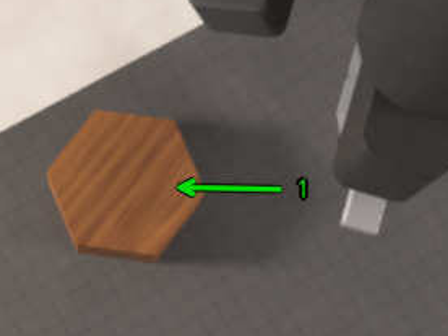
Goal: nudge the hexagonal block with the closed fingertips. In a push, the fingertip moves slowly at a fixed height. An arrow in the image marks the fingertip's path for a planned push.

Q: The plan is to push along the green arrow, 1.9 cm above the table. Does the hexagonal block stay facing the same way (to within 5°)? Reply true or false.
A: true
